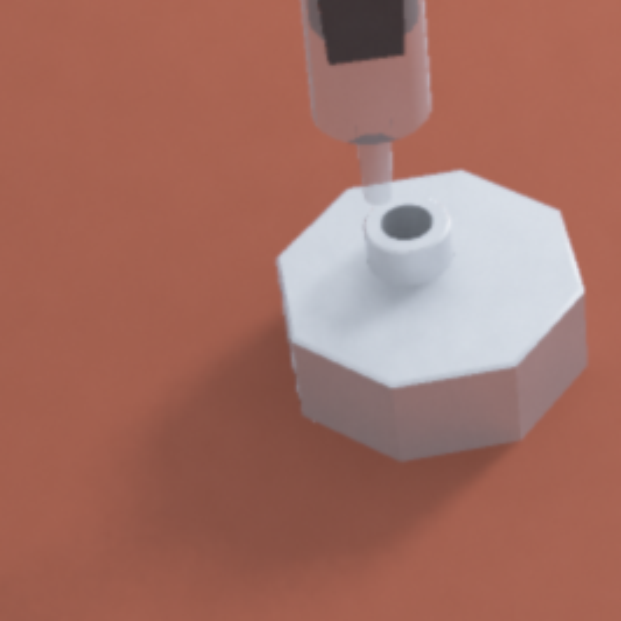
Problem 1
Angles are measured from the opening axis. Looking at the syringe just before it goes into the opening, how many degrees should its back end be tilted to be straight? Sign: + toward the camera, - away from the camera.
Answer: +3°

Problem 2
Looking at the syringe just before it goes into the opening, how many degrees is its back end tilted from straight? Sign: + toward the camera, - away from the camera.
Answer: -3°

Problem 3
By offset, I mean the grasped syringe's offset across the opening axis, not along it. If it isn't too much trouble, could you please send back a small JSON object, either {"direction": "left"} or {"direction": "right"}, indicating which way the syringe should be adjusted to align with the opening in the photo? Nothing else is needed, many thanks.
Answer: {"direction": "right"}

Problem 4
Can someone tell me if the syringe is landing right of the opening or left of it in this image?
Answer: It's landing left of it.

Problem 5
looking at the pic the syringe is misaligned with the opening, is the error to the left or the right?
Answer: to the left
